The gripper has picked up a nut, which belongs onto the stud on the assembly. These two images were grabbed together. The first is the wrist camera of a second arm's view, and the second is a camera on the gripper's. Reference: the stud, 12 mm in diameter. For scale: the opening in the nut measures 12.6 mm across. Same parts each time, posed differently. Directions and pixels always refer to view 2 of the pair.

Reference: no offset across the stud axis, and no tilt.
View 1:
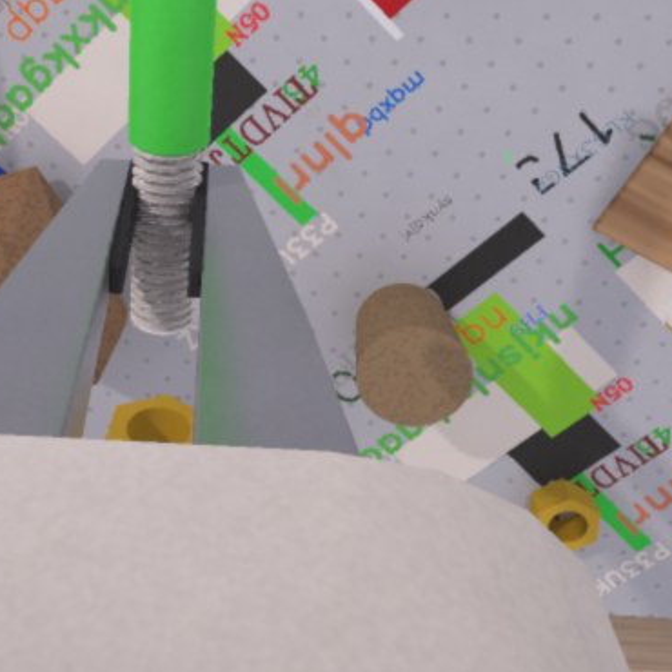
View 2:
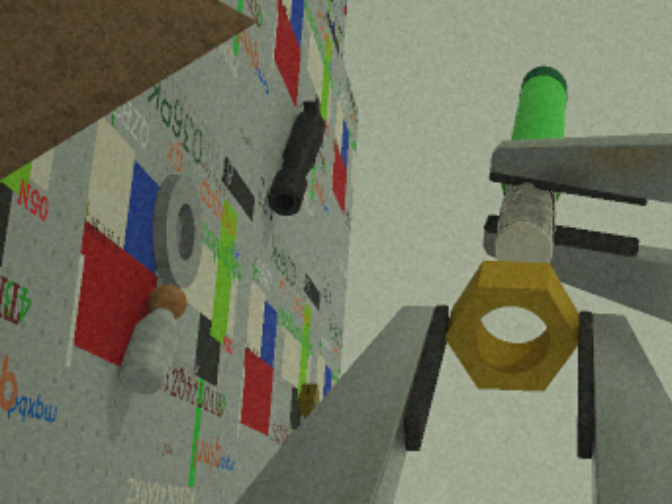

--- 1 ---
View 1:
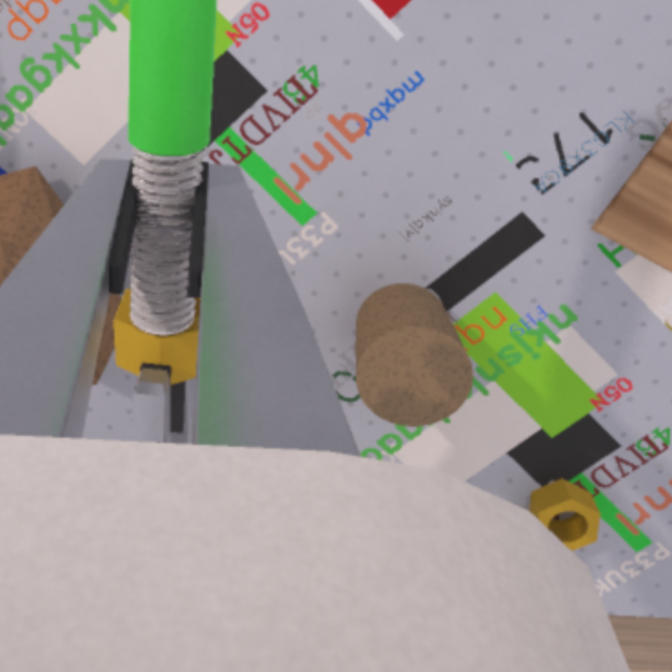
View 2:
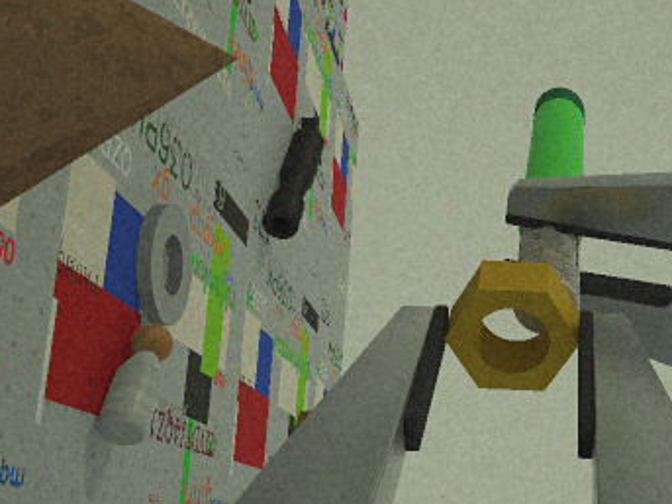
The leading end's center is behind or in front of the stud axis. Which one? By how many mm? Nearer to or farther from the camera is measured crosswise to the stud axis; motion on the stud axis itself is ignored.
0.9 mm behind
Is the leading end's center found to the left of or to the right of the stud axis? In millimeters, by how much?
5.1 mm left
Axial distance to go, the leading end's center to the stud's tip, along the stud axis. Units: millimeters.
0.7 mm

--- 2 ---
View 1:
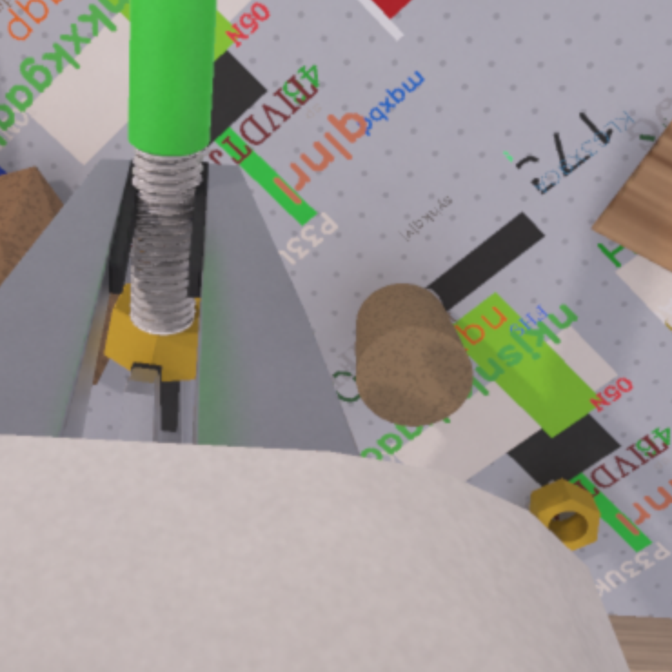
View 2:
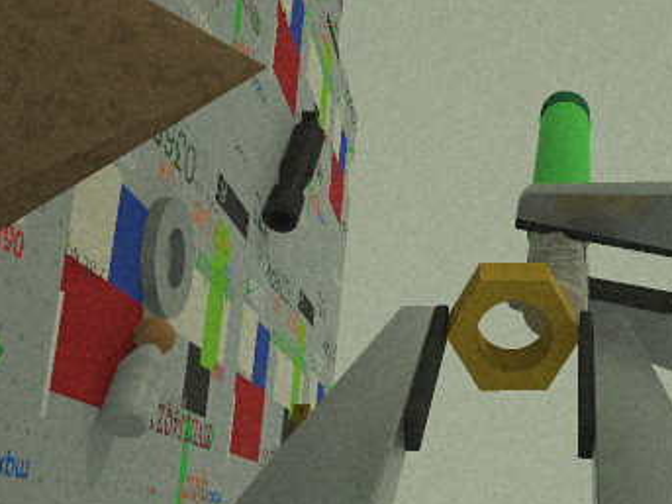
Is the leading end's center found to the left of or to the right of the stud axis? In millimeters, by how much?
7.5 mm left
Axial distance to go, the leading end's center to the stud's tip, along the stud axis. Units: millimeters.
2.3 mm

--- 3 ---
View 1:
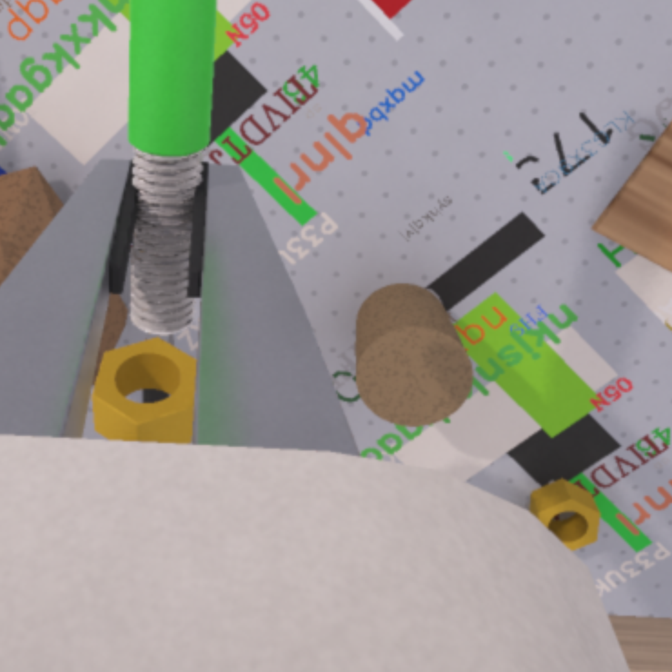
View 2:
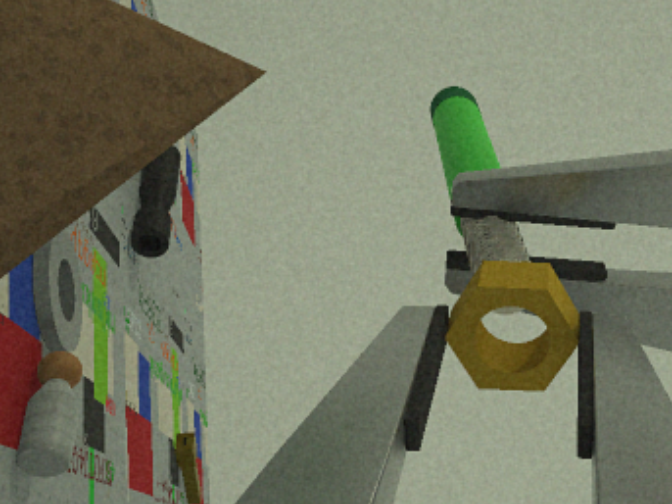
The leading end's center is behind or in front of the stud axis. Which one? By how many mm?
2.5 mm in front
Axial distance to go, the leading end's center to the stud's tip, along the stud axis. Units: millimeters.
13.9 mm

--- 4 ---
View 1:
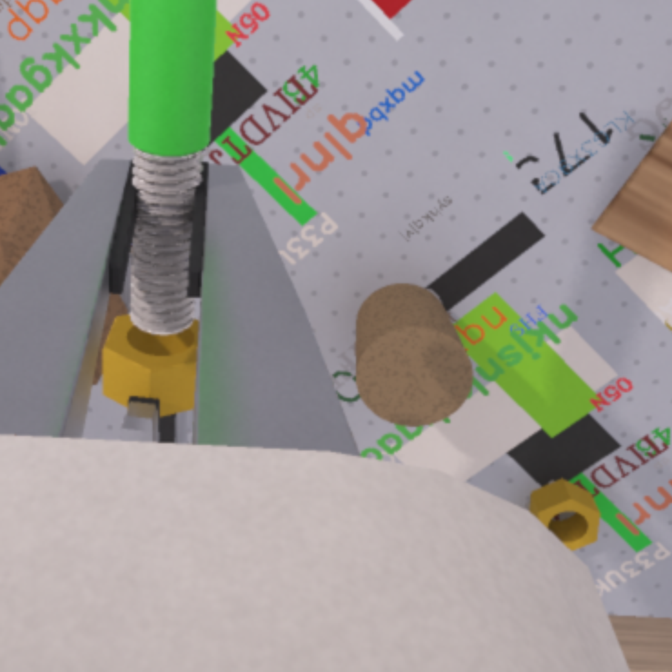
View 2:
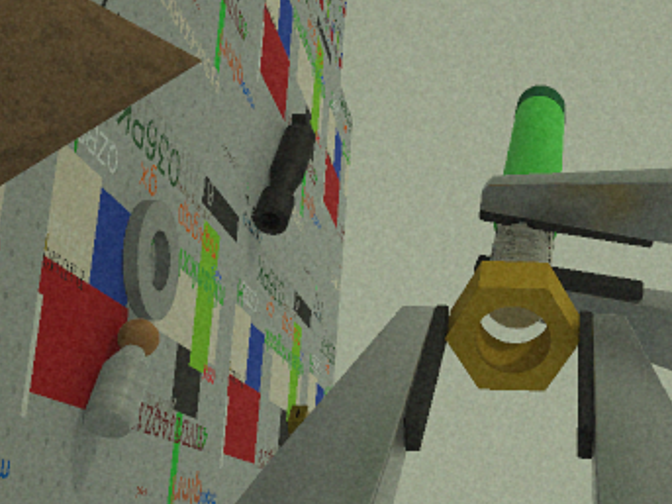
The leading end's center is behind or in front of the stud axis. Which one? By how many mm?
0.2 mm in front
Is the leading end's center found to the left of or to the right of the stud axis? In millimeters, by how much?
0.0 mm
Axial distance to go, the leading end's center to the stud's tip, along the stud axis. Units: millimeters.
4.1 mm
